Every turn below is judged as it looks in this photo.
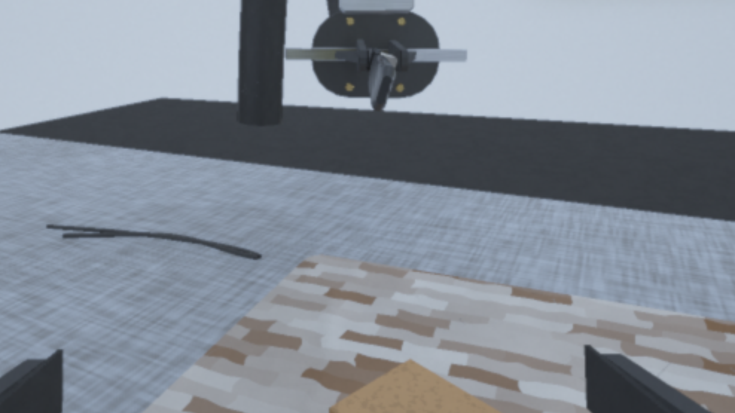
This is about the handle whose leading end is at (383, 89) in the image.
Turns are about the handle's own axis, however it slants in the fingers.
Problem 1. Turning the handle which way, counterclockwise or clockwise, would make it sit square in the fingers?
counterclockwise
